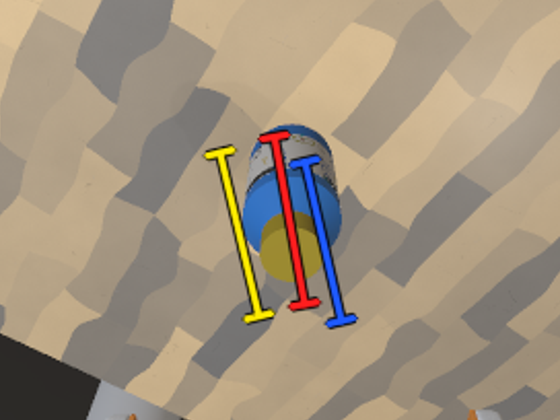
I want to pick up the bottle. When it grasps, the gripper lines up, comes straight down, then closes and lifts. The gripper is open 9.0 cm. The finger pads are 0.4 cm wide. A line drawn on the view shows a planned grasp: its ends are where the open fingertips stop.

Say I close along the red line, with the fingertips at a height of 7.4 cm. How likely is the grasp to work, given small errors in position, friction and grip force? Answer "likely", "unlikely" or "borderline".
likely
